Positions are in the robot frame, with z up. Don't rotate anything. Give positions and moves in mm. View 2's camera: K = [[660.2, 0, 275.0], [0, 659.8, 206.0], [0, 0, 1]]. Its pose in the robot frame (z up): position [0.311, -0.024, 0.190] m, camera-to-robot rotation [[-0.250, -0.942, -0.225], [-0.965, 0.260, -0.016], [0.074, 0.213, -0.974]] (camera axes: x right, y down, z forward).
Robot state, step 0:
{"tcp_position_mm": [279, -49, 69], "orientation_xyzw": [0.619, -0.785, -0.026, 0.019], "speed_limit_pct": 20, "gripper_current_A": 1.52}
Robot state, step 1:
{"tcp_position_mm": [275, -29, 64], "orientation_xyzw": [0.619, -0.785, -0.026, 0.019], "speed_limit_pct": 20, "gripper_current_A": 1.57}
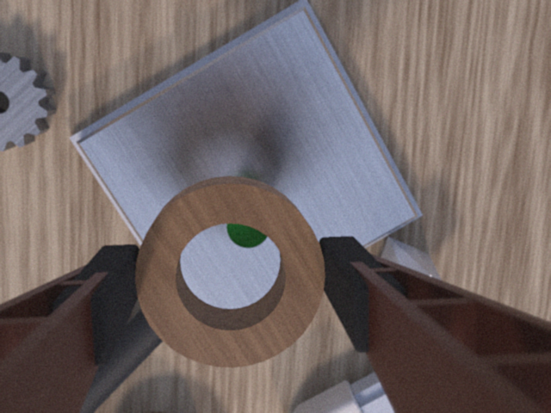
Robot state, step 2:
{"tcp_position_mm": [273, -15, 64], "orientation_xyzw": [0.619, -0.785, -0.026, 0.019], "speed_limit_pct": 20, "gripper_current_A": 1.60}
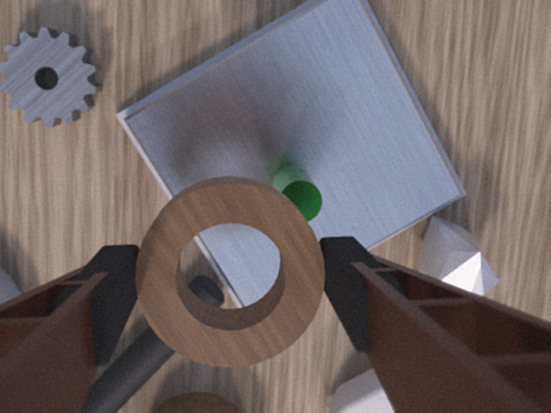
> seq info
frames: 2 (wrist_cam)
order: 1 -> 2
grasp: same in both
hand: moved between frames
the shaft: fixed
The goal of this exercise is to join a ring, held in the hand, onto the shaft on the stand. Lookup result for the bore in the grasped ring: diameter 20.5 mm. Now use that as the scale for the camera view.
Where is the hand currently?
[273, -15, 64]

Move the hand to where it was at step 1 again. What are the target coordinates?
[275, -29, 64]
